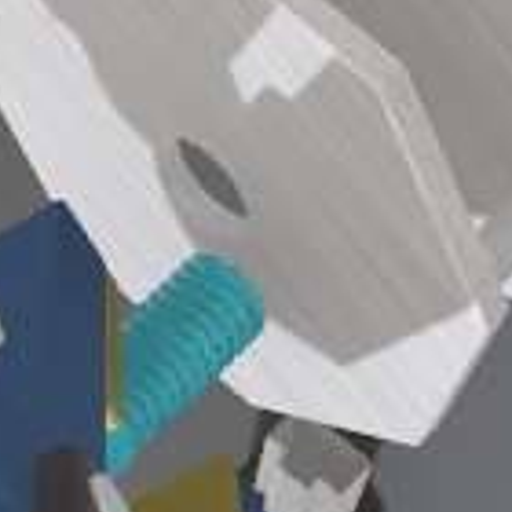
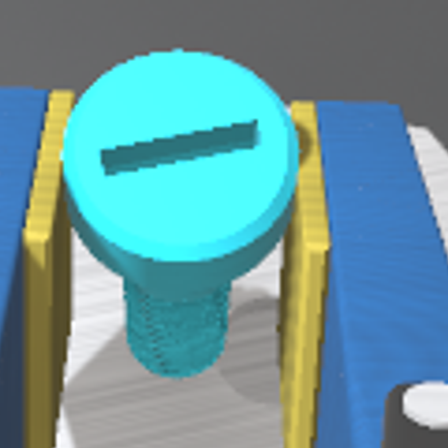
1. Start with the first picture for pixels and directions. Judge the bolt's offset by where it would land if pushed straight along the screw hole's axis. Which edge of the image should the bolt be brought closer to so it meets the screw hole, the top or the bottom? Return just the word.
top
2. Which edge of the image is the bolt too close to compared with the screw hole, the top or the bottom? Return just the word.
bottom
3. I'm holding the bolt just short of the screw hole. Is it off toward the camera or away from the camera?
It's off away from the camera.
